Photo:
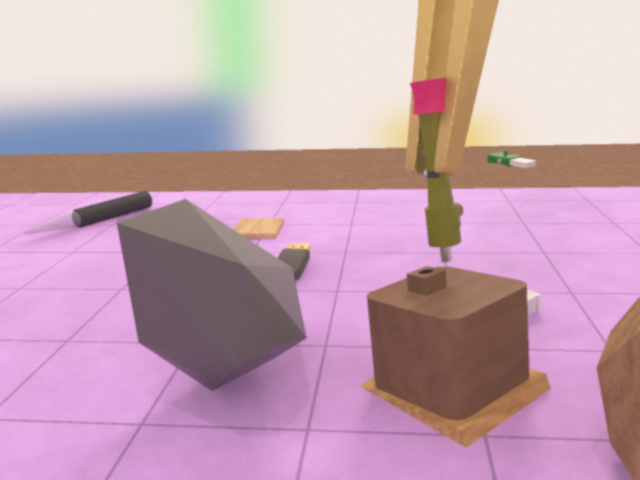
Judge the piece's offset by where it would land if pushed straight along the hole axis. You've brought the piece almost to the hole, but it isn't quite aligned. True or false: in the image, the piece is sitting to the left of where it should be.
False

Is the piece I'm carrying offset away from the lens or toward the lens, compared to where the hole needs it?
It's offset away from the lens.

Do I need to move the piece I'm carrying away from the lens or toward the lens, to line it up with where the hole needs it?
I need to move it toward the lens.

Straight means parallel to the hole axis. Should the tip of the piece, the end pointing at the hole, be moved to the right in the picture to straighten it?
No

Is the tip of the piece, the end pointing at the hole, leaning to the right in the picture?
Yes
